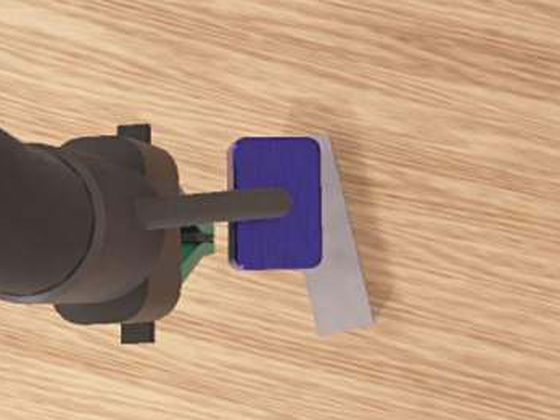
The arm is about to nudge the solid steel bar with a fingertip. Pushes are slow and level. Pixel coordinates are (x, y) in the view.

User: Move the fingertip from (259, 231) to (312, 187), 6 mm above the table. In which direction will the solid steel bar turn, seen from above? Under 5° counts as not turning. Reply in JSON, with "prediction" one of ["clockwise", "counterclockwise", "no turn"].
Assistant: {"prediction": "clockwise"}
